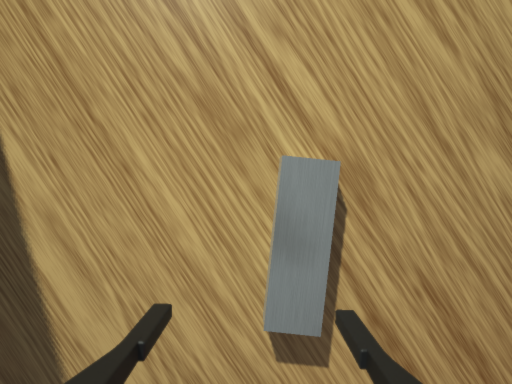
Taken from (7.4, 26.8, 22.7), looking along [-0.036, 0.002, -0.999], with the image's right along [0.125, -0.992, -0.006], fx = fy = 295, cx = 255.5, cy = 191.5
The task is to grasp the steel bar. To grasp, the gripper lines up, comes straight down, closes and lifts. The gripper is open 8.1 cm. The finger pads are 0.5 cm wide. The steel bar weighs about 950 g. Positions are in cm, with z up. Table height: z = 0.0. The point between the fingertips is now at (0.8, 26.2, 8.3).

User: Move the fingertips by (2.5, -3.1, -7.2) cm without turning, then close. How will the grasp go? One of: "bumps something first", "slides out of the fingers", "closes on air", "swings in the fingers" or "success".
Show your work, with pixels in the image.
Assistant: Open fingertips: (245, 240) and (355, 243)
Their height above the table: 1.1 cm
Way in: clear.
The fingers overlap it by 1.4 cm from their tips.
Width at the pads: 4.0 cm
Once gripped, the pads press on it head-on.
Weight: about 950 g
Center of mass: (299, 243), 0.1 cm horizontally from the middle of where it's gripped
The pads can hold that.
Answer: success
